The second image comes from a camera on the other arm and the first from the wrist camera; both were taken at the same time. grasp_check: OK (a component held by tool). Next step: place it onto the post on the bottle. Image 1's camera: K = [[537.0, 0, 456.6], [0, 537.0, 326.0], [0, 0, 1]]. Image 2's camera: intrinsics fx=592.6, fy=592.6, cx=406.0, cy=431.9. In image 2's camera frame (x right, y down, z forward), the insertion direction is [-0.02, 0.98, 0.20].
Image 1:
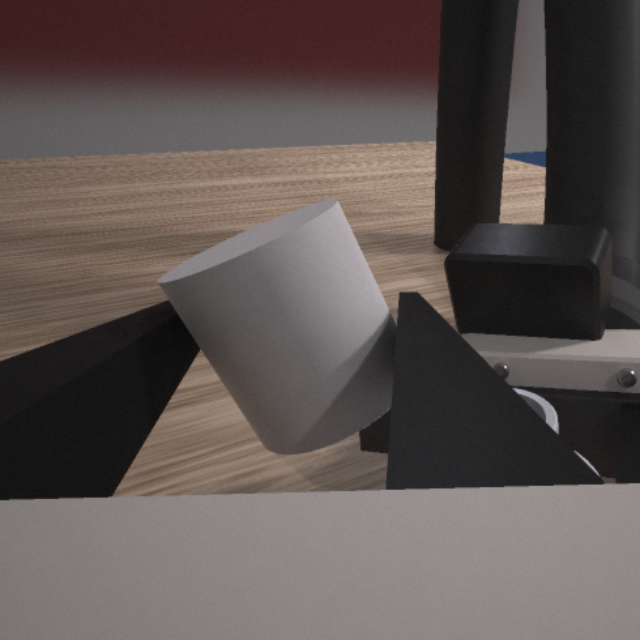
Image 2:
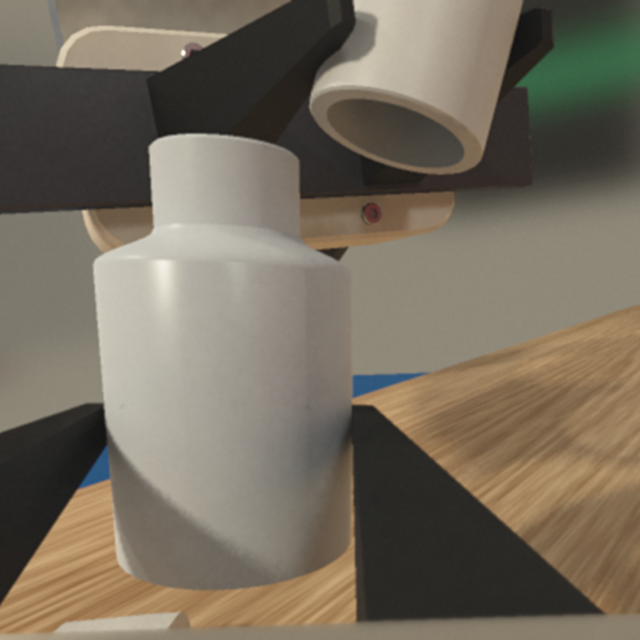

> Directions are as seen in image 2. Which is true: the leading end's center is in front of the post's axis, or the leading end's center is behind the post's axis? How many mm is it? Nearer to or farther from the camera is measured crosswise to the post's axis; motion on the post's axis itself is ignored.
Behind, 3.5 mm
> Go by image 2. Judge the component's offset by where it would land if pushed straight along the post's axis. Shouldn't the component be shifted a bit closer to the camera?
Yes
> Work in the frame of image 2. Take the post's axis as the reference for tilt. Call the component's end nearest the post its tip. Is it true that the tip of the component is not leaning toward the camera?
No
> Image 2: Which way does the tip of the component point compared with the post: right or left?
Left
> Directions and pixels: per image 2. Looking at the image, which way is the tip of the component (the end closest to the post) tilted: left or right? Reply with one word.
left
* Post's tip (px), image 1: [494, 418]
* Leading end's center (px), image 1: [339, 399]
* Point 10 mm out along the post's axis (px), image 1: [488, 355]
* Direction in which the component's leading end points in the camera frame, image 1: [0.36, 0.85, 0.39]
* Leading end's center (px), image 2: [395, 136]
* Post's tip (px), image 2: [226, 154]
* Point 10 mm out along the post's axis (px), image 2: [223, 65]
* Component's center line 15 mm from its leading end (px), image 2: [424, 23]
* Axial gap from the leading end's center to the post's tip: 4.3 mm
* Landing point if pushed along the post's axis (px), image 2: [395, 170]
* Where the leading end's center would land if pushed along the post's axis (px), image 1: [345, 423]
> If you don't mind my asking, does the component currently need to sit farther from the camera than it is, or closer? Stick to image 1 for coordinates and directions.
closer
